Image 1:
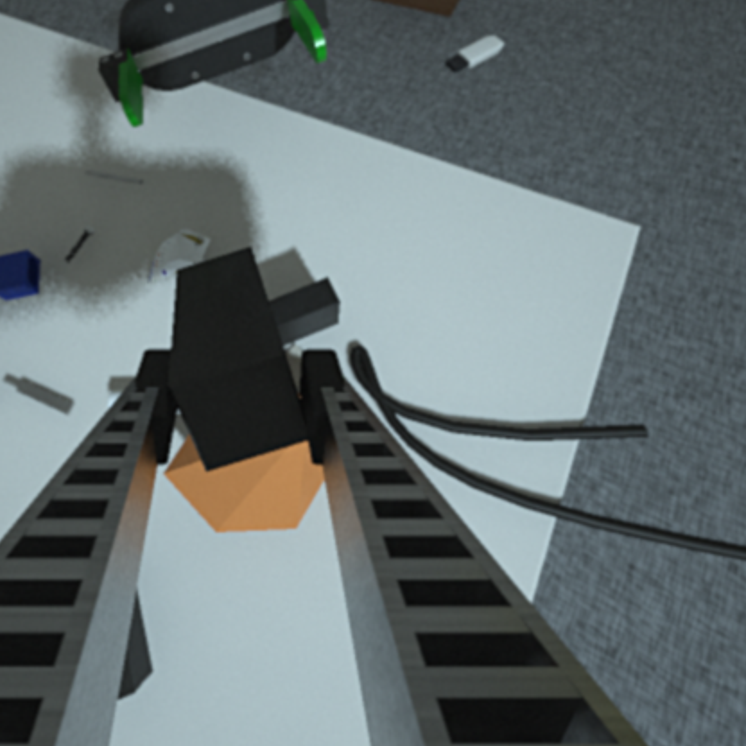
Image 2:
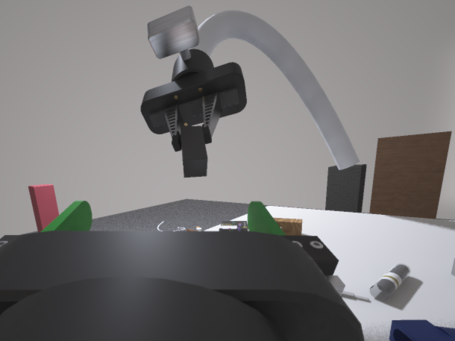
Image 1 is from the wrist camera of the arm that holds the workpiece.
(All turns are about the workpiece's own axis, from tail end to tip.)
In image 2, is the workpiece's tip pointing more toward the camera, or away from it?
toward
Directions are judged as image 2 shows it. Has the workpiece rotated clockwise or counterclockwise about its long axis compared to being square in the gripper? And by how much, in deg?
clockwise, 16.8 degrees
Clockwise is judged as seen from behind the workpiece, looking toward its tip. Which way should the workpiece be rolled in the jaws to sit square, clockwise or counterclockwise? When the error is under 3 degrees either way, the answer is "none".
clockwise
